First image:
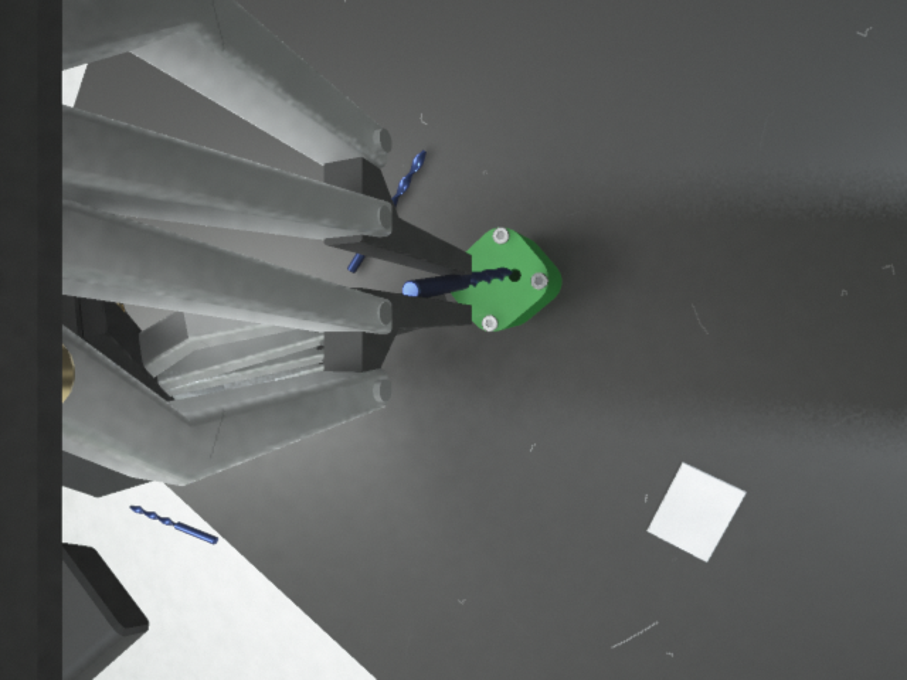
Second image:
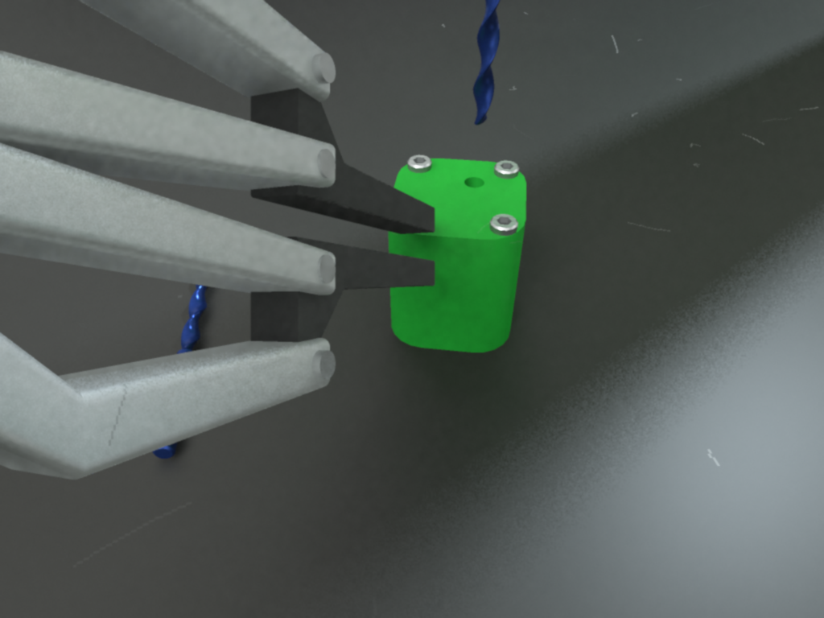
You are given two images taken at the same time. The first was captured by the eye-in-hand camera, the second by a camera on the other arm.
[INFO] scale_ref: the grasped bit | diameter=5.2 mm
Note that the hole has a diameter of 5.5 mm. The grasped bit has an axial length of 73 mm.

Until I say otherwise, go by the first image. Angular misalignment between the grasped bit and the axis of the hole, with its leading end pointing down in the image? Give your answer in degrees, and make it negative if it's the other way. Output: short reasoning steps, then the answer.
Leading end at (506, 273)
50 mm back along its center line: (450, 283)
If it were straight, that would be at (463, 266)
The difference has a component of 16.9 px down in the image
At about 3.55 px/mm, that's 16.9 / 3.55 = 4.8 mm
Its rear end leans asin(4.8 / 50) = 6° that way, so its leading end points up in the image
So: -6

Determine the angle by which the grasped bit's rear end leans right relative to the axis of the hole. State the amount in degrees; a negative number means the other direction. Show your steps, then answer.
Leading end at (506, 273)
50 mm back along its center line: (450, 283)
If it were straight, that would be at (463, 266)
The difference has a component of 14.1 px left
At about 3.33 px/mm, that's 14.1 / 3.33 = 4.2 mm
Its rear end leans asin(4.2 / 50) = 5° that way, so its leading end points right
So: -5
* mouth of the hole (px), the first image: (514, 275)
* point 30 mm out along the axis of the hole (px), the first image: (495, 272)
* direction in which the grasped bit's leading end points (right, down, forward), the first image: [0.41, -0.17, 0.89]
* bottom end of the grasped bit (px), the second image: (480, 120)
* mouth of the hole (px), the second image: (474, 182)
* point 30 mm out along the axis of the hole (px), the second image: (482, 73)
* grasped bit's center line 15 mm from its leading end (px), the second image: (485, 64)
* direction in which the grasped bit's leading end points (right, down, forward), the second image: [0.00, 0.65, 0.76]
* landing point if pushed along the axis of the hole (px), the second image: (476, 181)
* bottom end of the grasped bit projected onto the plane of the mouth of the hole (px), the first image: (516, 275)
